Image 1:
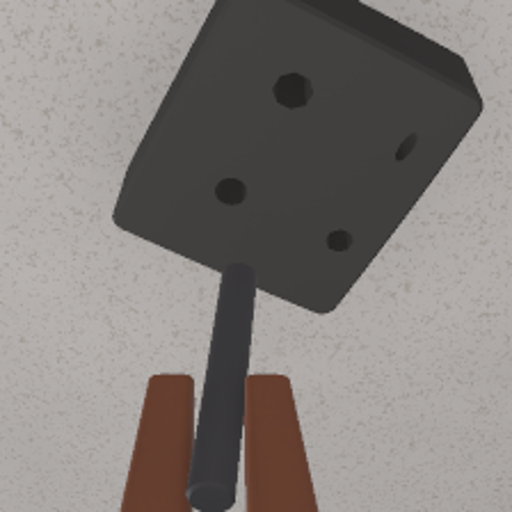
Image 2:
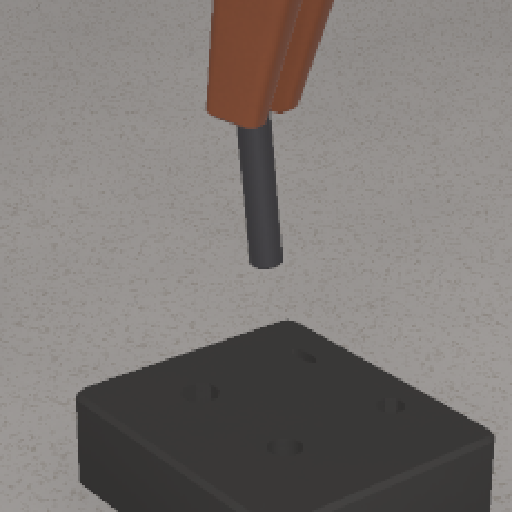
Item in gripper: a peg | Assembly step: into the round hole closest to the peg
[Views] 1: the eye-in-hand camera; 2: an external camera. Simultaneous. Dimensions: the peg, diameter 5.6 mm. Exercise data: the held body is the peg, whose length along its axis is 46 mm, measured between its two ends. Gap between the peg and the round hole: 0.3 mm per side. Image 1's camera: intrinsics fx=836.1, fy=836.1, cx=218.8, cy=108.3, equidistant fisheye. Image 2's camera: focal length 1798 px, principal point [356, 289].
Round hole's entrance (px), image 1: [231, 191]
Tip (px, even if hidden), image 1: [239, 276]
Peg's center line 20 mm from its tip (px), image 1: [229, 356]
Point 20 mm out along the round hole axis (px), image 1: [223, 255]
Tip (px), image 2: [266, 263]
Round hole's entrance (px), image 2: [285, 447]
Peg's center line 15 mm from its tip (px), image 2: [258, 179]
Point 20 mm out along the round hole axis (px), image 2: [286, 343]
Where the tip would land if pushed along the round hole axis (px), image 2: [265, 431]
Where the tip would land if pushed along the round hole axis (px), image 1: [248, 168]
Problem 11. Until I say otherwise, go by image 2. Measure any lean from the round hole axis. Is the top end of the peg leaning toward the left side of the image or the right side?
Left side
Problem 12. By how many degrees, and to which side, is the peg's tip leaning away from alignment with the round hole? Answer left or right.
5.3 degrees, right
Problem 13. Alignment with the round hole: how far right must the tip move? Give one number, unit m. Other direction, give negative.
0.003
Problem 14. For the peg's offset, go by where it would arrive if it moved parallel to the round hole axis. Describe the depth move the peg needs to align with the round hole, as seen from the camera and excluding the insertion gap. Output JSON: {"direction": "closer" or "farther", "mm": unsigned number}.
{"direction": "closer", "mm": 5}
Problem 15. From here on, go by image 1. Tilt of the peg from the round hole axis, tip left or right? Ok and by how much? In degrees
1.3° right
